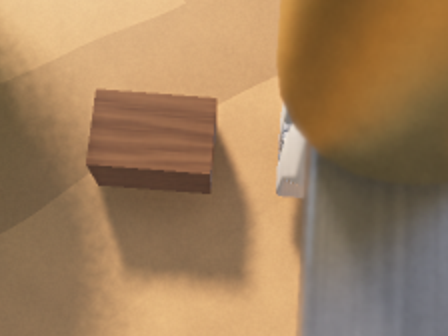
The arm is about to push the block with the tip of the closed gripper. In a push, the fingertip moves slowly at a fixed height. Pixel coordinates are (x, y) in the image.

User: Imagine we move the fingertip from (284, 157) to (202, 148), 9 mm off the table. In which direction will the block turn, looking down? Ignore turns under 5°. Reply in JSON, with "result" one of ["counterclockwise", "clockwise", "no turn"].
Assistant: {"result": "no turn"}
